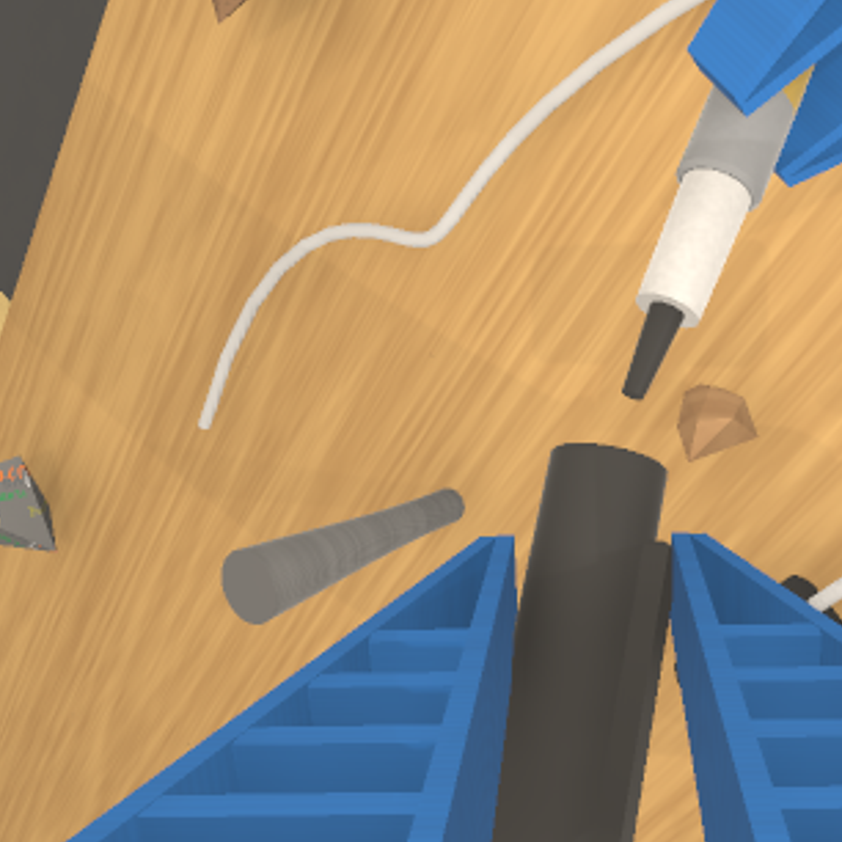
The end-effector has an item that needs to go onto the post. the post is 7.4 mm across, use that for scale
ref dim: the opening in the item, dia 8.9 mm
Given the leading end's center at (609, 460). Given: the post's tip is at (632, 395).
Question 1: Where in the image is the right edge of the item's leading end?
(667, 472)
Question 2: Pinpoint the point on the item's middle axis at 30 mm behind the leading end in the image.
(550, 776)
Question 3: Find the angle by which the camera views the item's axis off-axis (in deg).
75°
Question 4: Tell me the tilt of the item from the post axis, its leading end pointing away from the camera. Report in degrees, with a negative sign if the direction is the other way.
2
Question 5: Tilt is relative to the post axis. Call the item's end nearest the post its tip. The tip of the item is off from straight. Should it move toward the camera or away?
toward
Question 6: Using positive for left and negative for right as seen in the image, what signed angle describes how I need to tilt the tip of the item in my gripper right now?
-11°
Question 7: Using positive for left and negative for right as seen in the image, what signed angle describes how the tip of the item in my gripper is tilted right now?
11°
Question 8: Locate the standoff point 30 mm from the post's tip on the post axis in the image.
(509, 694)
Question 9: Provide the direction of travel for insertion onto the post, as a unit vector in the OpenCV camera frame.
[0.38, -0.90, 0.23]
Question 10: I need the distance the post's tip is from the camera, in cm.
8.7 cm
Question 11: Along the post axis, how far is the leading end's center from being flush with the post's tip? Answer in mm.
5.9 mm
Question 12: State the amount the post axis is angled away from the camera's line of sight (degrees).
73°
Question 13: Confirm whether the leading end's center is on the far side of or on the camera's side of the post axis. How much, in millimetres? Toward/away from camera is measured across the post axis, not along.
far side, 4.0 mm
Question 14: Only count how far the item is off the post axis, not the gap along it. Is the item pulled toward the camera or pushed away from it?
pushed
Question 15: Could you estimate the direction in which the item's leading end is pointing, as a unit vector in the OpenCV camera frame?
[0.19, -0.94, 0.28]
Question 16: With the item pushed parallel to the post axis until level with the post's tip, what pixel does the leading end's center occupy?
(631, 407)
